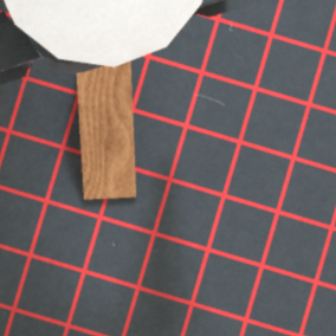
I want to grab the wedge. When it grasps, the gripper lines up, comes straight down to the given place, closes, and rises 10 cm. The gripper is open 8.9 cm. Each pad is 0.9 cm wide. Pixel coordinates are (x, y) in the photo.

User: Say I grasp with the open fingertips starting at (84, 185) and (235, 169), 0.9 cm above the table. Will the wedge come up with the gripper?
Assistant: No.
